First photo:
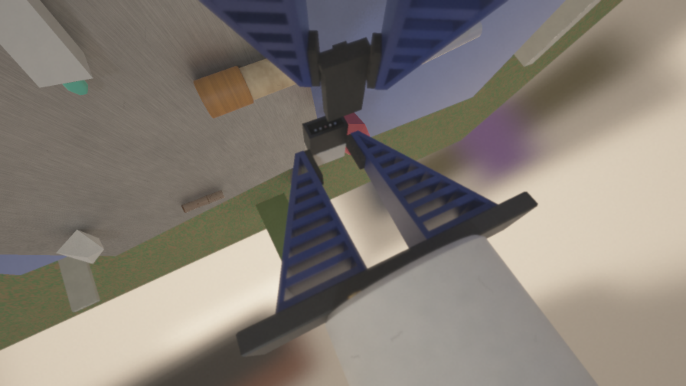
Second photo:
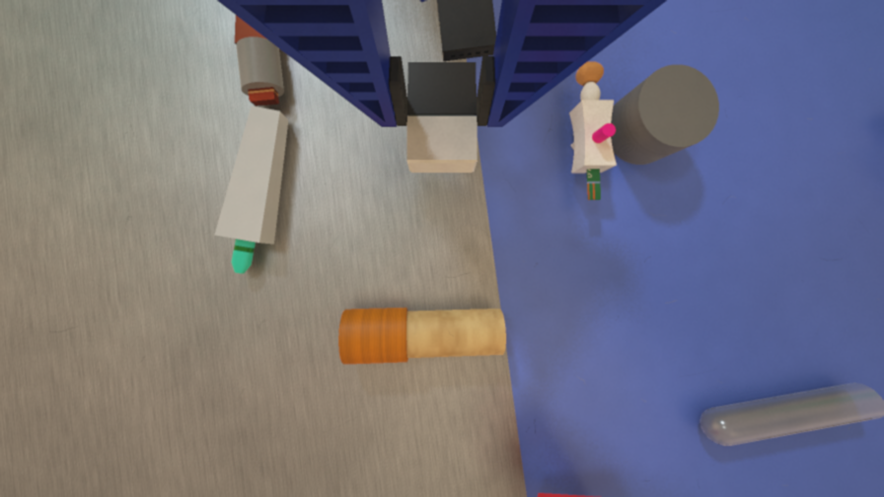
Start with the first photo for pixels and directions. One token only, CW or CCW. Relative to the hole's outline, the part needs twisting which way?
CCW

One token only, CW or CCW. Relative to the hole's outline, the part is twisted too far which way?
CW

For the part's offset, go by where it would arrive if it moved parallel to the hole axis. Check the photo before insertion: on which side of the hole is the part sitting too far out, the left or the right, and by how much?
The right, 6 mm

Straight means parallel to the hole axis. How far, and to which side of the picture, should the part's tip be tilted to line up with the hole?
2° to the left

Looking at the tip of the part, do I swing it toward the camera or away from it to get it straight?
Toward

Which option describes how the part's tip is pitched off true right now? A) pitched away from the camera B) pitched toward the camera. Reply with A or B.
A

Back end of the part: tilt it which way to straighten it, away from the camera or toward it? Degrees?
Away from the camera, 9°

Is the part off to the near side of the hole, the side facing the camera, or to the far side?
far

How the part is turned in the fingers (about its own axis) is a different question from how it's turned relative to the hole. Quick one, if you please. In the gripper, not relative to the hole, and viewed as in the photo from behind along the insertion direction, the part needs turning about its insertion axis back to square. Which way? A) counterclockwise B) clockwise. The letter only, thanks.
B
